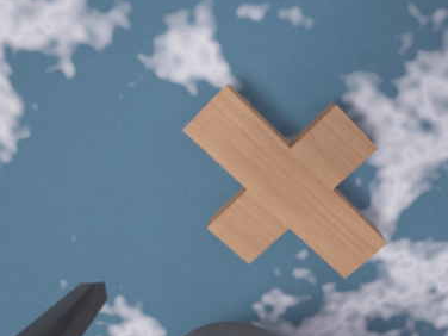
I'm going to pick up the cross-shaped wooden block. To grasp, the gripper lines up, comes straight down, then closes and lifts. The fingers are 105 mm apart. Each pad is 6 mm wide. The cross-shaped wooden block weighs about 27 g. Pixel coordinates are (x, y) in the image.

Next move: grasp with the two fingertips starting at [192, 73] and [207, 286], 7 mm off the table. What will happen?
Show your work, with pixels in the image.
Way in: clear.
The fingers overlap it by 4 mm from their tips.
They meet a corner or a slope.
That's too steep for friction to hold.
Answer: It slips out as the fingers close.
